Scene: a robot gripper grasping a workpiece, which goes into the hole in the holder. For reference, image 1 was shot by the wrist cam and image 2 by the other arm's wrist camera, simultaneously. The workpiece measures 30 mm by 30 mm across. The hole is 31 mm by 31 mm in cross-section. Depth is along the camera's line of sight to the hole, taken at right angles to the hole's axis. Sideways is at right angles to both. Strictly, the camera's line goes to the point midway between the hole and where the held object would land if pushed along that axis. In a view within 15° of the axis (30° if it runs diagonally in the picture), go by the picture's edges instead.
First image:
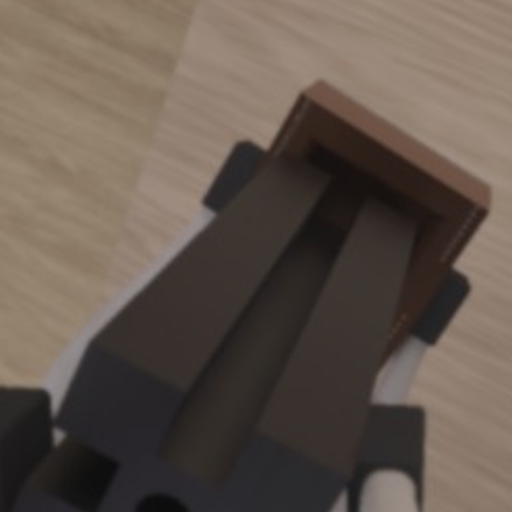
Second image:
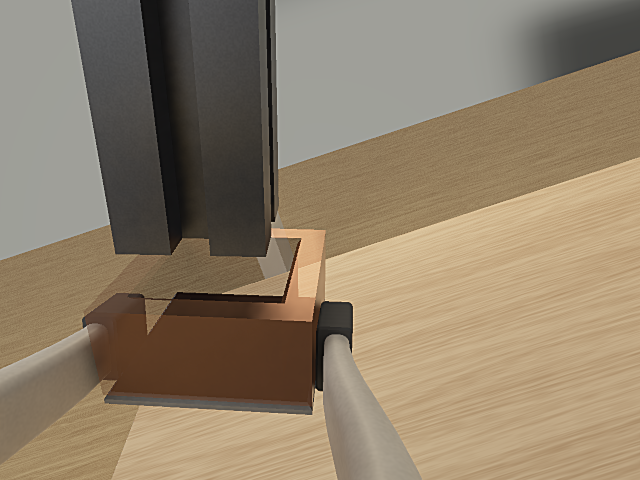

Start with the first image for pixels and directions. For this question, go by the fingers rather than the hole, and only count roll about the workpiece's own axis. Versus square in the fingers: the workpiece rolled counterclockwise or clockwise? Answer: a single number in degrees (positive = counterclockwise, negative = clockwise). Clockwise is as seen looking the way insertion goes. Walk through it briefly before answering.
Across its tip, its midline runs from (250, 214) to (382, 285)
Square in the fingers, that would run from (243, 247) to (391, 253)
So it's rolled about 27° clockwise
Final answer: -27

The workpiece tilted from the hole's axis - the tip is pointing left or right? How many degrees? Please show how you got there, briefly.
Tip at (316, 250)
50 mm back along its center line: (262, 344)
If it were straight, that would be at (258, 342)
The difference has a component of 4.7 px right
At about 6.54 px/mm, that's 4.7 / 6.54 = 0.7 mm
Its tail end leans asin(0.7 / 50) = 1° that way, so its tip points left
Final answer: 1° left

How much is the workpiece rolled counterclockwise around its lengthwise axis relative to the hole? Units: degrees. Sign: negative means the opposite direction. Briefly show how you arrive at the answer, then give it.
Across its tip, its midline runs from (250, 214) to (382, 285)
Matched to the hole, that would run from (252, 211) to (380, 289)
So it's rolled about 4° counterclockwise
Final answer: 4
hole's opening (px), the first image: (339, 242)
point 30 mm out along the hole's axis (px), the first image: (313, 287)
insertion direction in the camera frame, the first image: [0.14, -0.32, 0.93]
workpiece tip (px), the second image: (207, 226)
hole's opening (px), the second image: (224, 264)
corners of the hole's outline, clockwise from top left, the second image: (182, 236), (297, 239), (280, 300), (133, 294)
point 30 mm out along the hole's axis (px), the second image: (213, 137)
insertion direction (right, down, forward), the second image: [0.00, 0.91, 0.41]
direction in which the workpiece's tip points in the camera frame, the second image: [-0.02, 0.91, 0.41]
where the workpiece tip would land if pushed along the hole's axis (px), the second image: (211, 264)
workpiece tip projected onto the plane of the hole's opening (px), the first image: (324, 237)
